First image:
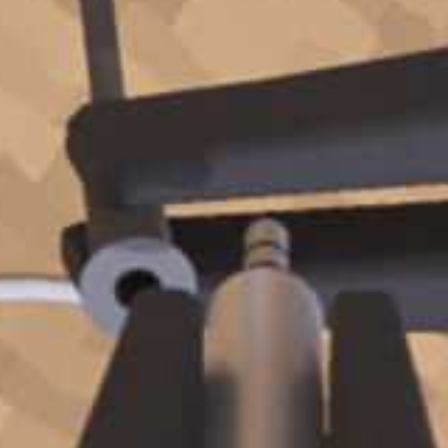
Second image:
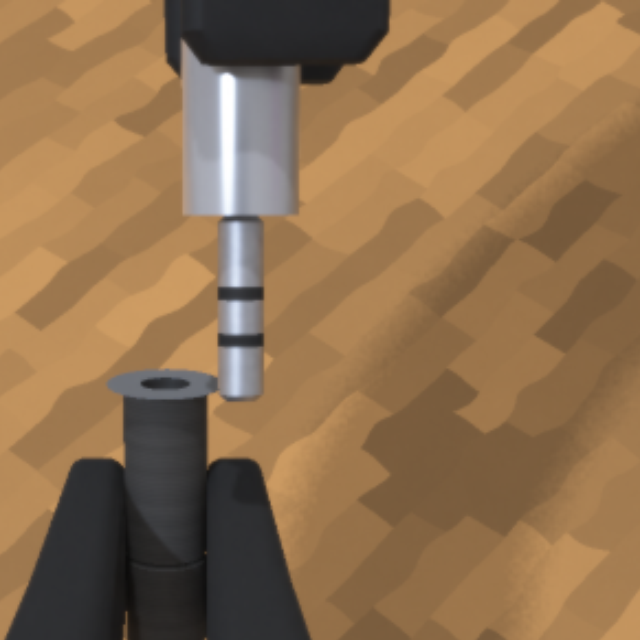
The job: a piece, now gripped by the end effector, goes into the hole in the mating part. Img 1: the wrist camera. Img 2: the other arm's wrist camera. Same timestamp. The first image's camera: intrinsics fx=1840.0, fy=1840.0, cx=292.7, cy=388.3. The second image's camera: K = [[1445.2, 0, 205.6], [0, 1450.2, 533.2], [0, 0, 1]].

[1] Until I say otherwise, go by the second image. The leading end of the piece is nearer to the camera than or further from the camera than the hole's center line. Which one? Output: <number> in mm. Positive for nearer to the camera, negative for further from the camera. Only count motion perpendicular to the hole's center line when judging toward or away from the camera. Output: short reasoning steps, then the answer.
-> The second image: tip at (240, 400), hole at (165, 384)
The first image: tip at (266, 235), hole at (138, 289)
Let g be the gap along the axis, d the offset away from the second image's camera, and s the offset to the right in the second image
s ≈ 6.1 mm
In the second image it looks -1.2 mm out along the axis: 0.97 g + 0.25 d - 0.01 s = -1.2
In the first image it looks 11.2 mm across the axis (right is positive): -0.98 d + 0.2 s = 11.2
Solving: g = 1.5 mm, d = -10.2 mm
So: 10.2
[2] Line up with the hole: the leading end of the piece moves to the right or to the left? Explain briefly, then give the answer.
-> Tip at (240, 400), hole at (165, 384)
Gap along the axis ≈ 1.4 mm
Pushed straight in, it lands at (240, 418)
Its miss has a component of 75.3 px to the right
Scale that way ≈ 12.29 px/mm
Offset = 75.3 / 12.29 = 6.1 mm
So: Left
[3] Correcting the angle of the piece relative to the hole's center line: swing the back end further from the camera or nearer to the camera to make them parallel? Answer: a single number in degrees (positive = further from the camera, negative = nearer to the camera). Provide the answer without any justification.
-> -8
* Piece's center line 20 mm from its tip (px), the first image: (264, 359)
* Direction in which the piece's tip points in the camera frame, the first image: [-0.01, -0.53, 0.85]
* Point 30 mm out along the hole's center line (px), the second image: (163, 5)
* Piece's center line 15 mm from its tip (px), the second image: (240, 201)
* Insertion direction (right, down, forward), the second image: [-0.01, 0.94, 0.35]
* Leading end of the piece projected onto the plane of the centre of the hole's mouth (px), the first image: (263, 227)
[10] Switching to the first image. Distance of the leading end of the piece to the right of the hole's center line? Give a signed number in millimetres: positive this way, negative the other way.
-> 11.5
